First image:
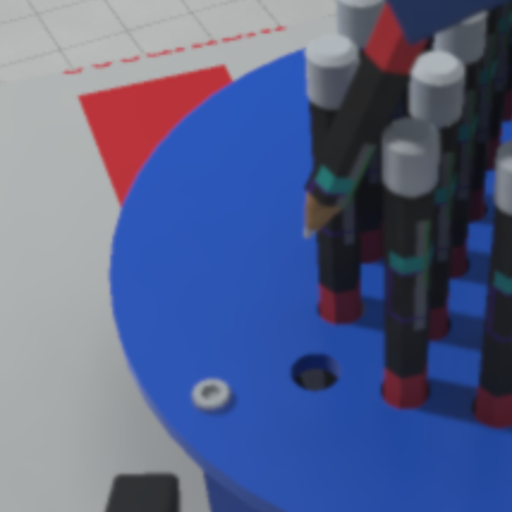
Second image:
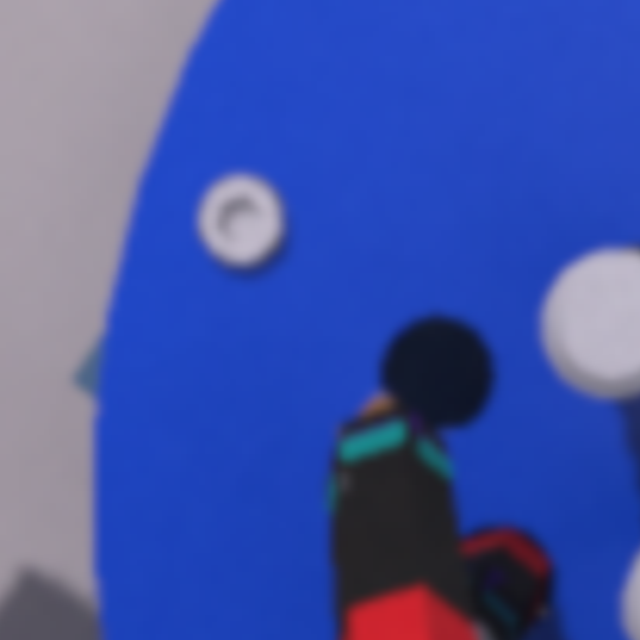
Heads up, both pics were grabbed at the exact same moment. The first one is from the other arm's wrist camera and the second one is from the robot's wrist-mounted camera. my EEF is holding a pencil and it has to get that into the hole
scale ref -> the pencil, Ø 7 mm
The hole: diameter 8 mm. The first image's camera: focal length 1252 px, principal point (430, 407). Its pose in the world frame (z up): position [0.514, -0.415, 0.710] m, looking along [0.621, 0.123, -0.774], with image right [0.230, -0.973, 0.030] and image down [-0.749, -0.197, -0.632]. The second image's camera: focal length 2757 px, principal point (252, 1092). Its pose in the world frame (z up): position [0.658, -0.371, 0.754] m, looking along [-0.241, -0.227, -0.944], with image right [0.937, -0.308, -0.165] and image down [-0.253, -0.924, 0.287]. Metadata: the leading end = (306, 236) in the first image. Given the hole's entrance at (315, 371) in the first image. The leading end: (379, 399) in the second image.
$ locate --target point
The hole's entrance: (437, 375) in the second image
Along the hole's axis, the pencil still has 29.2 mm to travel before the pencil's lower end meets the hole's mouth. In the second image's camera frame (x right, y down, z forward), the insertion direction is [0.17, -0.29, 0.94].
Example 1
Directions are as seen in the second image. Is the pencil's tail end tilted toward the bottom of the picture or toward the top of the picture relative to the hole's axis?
down
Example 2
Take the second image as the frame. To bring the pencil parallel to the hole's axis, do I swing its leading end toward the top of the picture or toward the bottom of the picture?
down
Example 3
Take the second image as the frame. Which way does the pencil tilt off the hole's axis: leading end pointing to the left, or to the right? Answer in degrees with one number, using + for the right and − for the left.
-9
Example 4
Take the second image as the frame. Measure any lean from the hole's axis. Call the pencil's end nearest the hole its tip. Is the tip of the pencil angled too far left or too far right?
Too far left
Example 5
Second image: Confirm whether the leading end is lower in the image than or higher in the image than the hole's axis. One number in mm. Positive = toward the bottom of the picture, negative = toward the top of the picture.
0
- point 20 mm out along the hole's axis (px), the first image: (310, 281)
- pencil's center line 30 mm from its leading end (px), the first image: (382, 73)
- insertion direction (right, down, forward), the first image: [-0.03, 0.63, 0.77]
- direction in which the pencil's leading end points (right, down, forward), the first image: [-0.38, 0.56, 0.74]
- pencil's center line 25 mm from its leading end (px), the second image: (399, 583)
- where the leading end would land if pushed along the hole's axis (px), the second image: (432, 378)
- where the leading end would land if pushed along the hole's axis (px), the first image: (315, 373)
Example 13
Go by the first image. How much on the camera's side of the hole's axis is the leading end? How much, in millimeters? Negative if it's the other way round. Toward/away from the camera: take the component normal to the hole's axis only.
0
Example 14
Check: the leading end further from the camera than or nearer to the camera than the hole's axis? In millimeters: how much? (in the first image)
0 mm
